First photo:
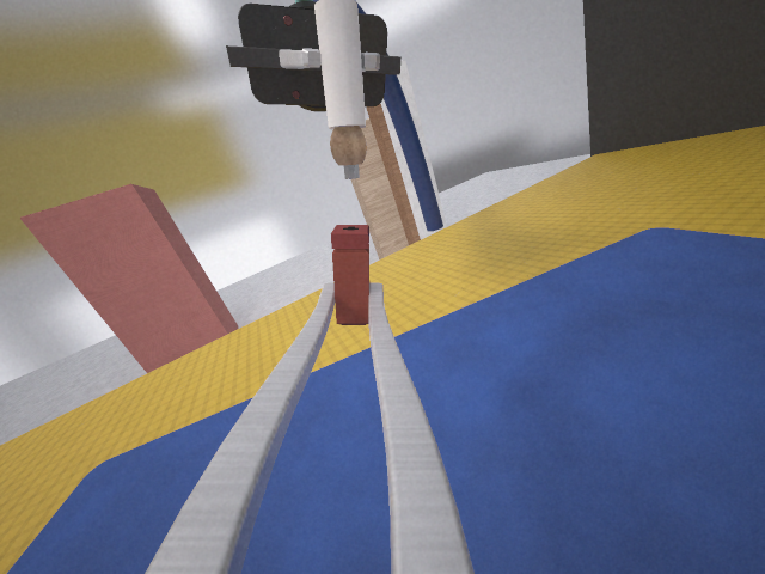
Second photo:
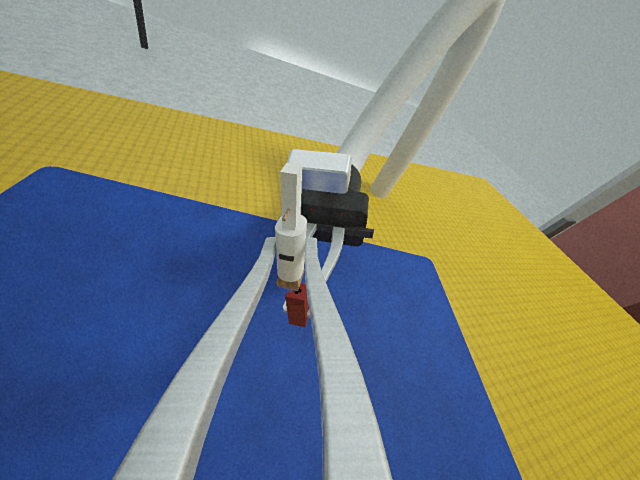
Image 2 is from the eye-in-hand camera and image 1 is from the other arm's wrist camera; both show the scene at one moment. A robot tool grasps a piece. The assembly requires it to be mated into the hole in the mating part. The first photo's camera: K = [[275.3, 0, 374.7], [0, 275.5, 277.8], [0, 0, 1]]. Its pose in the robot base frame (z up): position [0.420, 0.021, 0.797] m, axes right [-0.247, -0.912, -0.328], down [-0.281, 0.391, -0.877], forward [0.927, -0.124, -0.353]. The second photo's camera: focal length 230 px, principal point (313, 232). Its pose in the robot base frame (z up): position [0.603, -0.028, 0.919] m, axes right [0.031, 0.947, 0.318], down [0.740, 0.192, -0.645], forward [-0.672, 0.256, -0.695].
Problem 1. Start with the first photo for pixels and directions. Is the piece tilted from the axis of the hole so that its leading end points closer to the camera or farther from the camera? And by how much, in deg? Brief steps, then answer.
Leading end at (352, 178)
50 mm back along its center line: (337, 12)
If it were straight, that would be at (347, 13)
The difference has a component of 1.2 px closer to the camera
At about 1.56 px/mm, that's 1.2 / 1.56 = 0.8 mm
Its back end leans asin(0.8 / 50) = 1° that way, so its leading end points farther from the camera
So: 1° farther

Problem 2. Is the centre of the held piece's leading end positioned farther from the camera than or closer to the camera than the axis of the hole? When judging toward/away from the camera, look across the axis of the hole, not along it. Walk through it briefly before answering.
The first photo: leading end at (352, 178), hole at (351, 228)
The second photo: leading end at (290, 288), hole at (297, 290)
Let g be the gap along the axis, d the offset away from the first photo's camera, and s the offset to the right in the first photo
s ≈ 1.2 mm
In the first photo it looks 19.3 mm out along the axis: 0.98 g + 0.22 d = 19.3
In the second photo it looks 1.7 mm out along the axis: 0.56 g - 0.8 d + 0.21 s = 1.7
Solving: g = 17.4 mm, d = 10.3 mm
So: farther

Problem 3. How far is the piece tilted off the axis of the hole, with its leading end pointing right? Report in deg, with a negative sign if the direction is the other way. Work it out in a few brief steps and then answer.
Leading end at (352, 178)
50 mm back along its center line: (337, 12)
If it were straight, that would be at (347, 13)
The difference has a component of 10.4 px left
At about 3.15 px/mm, that's 10.4 / 3.15 = 3.3 mm
Its back end leans asin(3.3 / 50) = 4° that way, so its leading end points right
So: 4
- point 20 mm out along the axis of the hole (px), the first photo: (349, 172)
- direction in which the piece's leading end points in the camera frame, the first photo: [0.06, 0.91, 0.41]
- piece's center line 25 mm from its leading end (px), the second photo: (291, 260)
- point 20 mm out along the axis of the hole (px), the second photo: (295, 272)
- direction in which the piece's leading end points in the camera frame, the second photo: [-0.07, 0.75, 0.66]
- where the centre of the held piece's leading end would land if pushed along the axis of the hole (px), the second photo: (292, 303)
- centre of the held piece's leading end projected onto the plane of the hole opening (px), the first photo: (353, 222)

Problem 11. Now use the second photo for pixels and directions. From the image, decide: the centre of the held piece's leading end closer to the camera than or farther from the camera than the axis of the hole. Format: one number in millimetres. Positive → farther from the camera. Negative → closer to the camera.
-9.8
